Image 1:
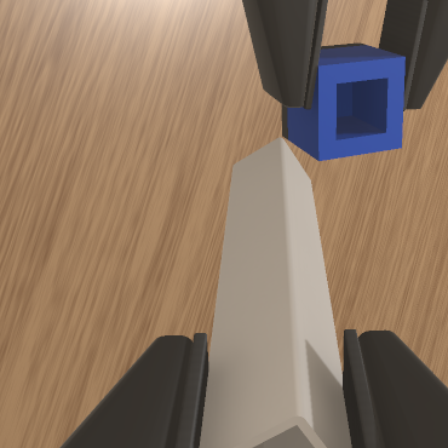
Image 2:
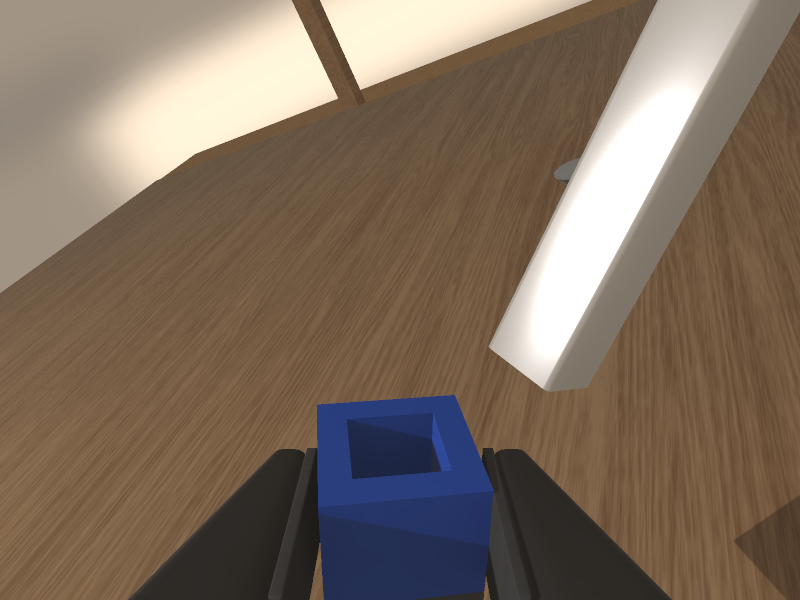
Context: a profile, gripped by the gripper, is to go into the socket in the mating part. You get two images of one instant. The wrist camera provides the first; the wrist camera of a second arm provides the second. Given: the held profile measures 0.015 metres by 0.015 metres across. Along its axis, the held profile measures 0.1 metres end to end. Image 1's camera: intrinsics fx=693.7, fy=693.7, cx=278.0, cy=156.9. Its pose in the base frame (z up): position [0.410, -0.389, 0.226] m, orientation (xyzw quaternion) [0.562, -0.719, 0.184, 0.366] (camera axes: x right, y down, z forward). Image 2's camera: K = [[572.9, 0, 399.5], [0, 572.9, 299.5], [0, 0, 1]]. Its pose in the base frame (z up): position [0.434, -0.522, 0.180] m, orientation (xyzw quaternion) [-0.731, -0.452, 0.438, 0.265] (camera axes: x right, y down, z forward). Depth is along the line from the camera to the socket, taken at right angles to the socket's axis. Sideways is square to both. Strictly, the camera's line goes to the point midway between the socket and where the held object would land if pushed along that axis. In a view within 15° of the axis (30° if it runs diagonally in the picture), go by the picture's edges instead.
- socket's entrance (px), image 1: [362, 108]
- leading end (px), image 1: [272, 174]
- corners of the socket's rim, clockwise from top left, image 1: [336, 83], [388, 77], [386, 132], [336, 140]
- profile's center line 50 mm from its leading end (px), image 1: [274, 273]
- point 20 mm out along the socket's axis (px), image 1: [402, 128]
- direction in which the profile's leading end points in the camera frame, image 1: [-0.02, -0.34, 0.94]
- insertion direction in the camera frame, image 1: [-0.38, -0.29, 0.88]
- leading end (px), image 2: [538, 366]
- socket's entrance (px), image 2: [396, 443]
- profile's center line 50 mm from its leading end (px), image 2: [675, 106]
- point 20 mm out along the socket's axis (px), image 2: [397, 336]
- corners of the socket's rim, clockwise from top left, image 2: [346, 419], [433, 412], [452, 470], [352, 479]
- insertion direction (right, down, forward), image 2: [-0.01, 0.92, 0.40]
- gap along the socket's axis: 5.4 mm
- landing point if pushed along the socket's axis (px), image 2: [535, 390]
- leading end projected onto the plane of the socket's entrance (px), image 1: [264, 168]
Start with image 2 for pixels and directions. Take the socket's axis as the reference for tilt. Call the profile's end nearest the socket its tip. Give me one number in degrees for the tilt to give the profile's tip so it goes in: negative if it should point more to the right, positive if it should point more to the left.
-20°
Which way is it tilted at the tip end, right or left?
left
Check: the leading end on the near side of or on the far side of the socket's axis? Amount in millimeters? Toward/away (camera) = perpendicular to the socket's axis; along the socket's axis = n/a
far side, 20.1 mm
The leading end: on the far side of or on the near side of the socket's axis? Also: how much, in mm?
far side, 20.1 mm
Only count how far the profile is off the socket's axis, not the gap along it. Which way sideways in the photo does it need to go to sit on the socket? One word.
left
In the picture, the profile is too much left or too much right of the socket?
Too much right
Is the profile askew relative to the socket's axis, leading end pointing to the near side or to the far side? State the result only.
near side
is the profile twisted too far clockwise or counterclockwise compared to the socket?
counterclockwise
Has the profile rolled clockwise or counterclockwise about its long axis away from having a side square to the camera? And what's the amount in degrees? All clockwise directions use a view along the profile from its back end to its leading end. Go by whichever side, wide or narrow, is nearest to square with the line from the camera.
clockwise, 27°
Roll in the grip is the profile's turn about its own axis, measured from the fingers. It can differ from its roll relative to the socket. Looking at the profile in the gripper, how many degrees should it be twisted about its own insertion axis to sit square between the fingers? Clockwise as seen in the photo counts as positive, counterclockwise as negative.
31°
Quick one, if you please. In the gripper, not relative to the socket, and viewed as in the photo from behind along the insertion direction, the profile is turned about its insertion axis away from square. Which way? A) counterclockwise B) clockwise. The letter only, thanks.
A
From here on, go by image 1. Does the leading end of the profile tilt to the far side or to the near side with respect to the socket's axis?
far side
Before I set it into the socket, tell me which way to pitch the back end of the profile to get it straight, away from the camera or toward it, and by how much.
Away from the camera by 17°
